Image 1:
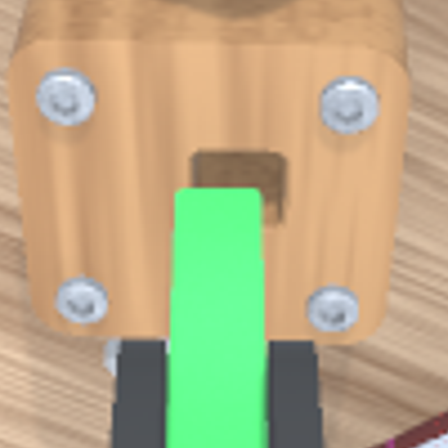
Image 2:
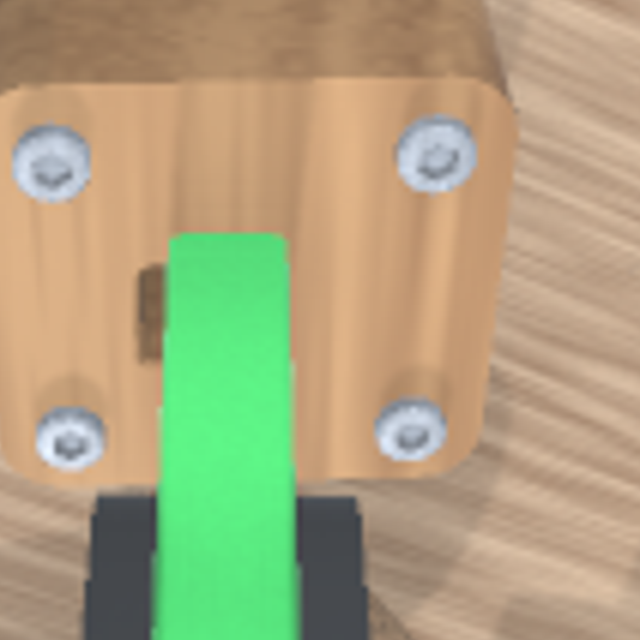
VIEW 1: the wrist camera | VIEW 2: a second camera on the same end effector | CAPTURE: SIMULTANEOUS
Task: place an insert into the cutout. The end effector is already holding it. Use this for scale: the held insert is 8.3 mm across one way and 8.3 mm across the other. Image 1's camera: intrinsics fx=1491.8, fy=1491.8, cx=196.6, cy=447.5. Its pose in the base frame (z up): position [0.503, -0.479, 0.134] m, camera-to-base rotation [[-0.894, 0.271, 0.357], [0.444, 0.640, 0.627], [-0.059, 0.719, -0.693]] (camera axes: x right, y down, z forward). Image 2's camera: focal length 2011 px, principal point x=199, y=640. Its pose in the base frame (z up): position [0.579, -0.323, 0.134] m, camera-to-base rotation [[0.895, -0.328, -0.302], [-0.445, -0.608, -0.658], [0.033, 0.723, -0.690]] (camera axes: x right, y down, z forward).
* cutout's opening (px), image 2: x=201, y=317
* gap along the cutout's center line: 1 mm
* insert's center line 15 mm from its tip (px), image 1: x=217, y=325
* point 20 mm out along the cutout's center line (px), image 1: x=228, y=331
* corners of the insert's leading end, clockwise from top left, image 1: x=174, y=188, x=261, y=188, x=259, y=256, x=176, y=256
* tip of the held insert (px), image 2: x=227, y=283
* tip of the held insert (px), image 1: x=218, y=223
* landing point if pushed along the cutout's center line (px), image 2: x=227, y=279
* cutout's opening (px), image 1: x=237, y=192
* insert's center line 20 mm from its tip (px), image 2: x=226, y=470
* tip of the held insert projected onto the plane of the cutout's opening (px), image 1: x=218, y=220

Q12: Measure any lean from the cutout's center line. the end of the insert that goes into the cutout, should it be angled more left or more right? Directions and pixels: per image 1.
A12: right

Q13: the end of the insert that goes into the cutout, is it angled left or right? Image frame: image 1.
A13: left

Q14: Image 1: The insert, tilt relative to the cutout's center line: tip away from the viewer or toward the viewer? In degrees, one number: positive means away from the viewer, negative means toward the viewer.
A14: 0

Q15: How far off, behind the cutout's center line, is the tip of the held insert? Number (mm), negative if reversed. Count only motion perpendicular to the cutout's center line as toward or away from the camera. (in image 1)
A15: 3
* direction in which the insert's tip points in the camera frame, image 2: [0.01, -0.72, 0.69]
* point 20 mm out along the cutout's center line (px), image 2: x=211, y=504

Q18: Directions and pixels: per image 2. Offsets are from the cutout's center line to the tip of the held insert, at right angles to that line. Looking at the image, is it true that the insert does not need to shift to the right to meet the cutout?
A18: Yes

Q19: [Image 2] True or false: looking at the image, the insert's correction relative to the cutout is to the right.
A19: False

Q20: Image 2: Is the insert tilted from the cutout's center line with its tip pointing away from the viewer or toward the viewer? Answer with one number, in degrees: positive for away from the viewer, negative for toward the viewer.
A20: 0
